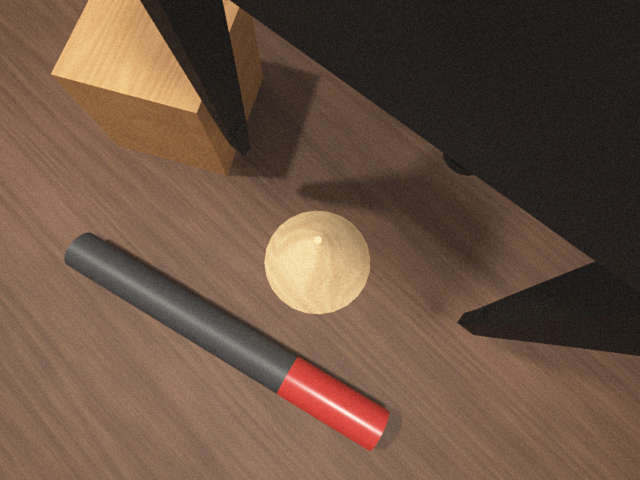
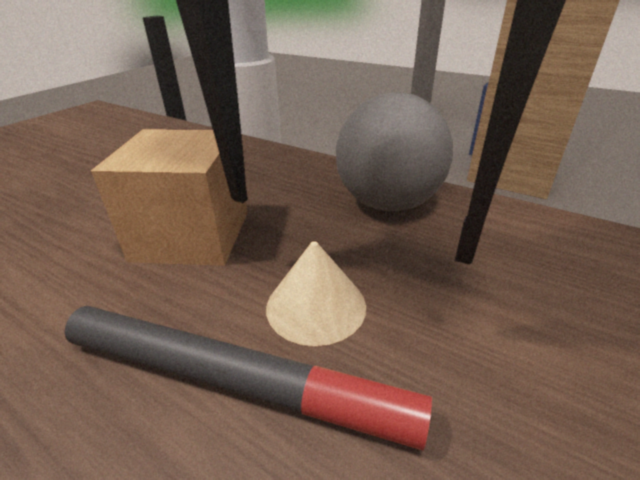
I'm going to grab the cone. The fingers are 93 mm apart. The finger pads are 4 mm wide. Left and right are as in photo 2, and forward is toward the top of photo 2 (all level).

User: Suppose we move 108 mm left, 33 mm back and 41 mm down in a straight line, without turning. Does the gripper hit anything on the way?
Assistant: Yes
